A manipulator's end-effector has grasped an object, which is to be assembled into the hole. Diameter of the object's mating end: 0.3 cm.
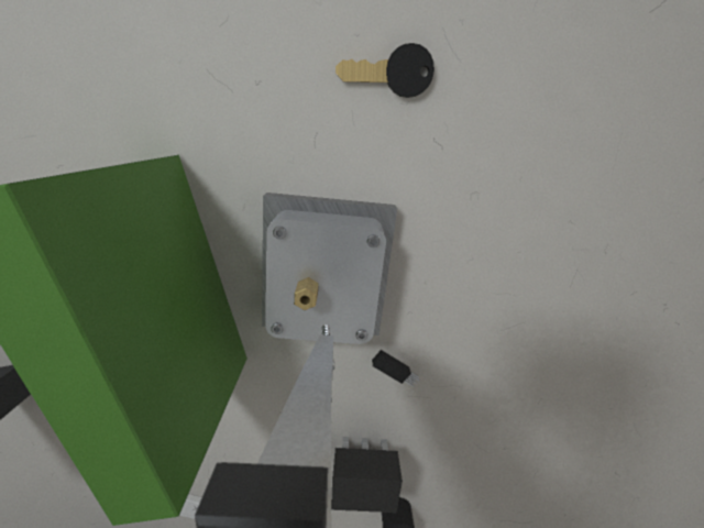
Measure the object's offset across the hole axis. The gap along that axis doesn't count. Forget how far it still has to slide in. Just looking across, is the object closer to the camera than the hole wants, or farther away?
farther away
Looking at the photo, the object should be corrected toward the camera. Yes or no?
Yes
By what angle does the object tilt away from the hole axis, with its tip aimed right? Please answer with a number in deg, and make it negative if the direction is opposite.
-5
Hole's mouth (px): (305, 300)
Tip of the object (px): (325, 327)
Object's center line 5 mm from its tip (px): (325, 334)
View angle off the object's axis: 32 degrees
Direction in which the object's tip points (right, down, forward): [-0.11, -0.36, 0.93]
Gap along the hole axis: 10.6 mm
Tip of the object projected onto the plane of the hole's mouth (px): (327, 314)
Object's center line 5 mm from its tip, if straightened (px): (324, 334)
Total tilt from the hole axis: 5 degrees
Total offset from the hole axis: 11.0 mm
